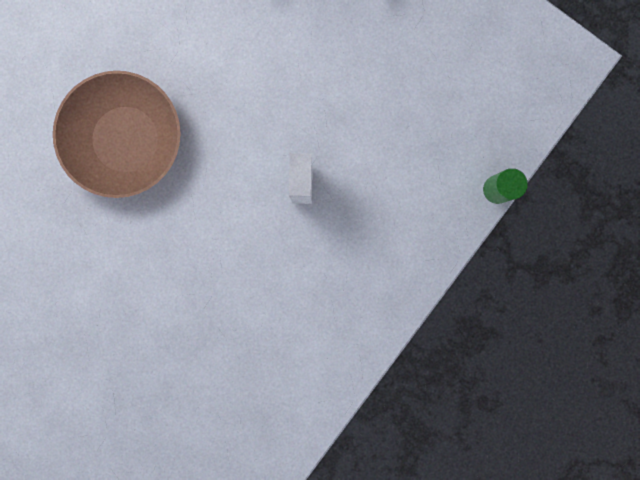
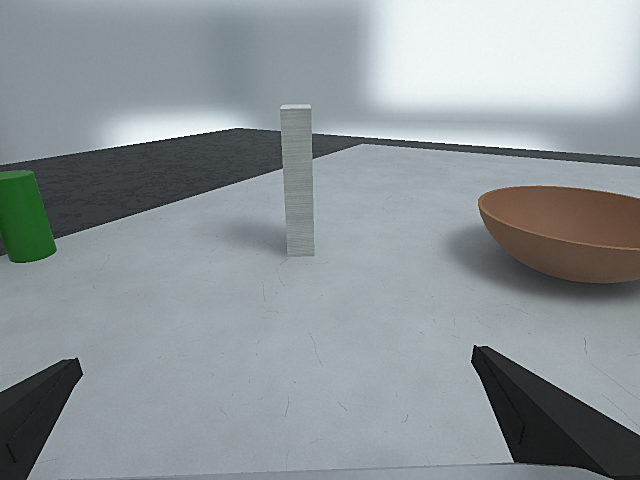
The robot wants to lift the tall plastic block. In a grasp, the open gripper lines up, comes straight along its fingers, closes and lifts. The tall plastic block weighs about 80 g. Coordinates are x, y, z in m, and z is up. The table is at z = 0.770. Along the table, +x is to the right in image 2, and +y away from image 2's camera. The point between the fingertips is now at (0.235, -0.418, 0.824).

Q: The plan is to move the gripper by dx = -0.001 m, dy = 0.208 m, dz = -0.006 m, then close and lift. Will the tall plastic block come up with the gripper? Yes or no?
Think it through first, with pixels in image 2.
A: Open fingertips: (232, 188) and (374, 185)
Their height above the table: 0.048 m
Way in: clear.
The fingers overlap it by 0.026 m from their tips.
Width at the pads: 0.020 m
Once gripped, the pads press on it head-on.
Weight: about 80 g
Center of mass: (298, 181)
The pads can hold that.
Answer: Yes
